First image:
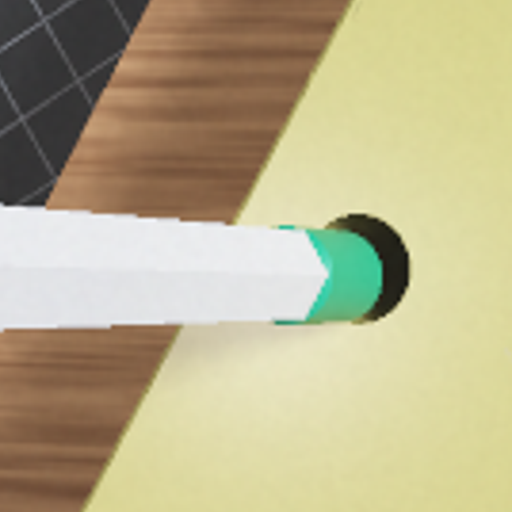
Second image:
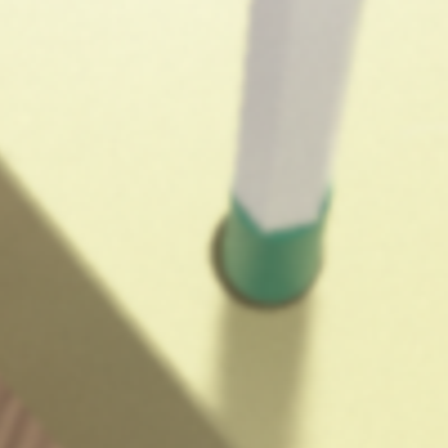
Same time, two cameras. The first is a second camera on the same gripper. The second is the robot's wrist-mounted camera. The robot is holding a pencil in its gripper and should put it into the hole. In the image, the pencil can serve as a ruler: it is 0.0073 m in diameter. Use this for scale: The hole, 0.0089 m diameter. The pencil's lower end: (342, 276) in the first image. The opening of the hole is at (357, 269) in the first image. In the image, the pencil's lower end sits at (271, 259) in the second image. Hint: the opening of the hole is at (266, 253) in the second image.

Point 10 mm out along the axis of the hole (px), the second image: (280, 194)
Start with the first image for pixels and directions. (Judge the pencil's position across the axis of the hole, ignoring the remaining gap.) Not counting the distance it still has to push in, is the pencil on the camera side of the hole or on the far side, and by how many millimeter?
On the far side, 1 mm.
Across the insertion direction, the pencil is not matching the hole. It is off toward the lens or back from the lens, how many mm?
Back from the lens, 1 mm.
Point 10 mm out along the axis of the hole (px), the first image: (314, 272)
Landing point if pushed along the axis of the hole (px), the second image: (270, 266)
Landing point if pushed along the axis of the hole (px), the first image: (347, 276)
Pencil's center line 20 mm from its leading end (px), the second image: (288, 134)
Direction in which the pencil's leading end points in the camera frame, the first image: [0.21, 0.04, 0.98]
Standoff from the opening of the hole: 1 mm
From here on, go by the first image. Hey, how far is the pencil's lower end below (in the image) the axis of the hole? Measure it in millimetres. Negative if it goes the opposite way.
1
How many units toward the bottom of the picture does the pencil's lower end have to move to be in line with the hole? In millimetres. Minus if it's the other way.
-1
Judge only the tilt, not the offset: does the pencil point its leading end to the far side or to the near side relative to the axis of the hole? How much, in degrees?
1° to the near side
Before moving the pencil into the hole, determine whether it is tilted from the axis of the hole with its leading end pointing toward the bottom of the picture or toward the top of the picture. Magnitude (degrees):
2° down
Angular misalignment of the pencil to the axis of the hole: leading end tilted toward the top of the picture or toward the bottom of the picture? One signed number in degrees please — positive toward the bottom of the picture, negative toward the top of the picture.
2
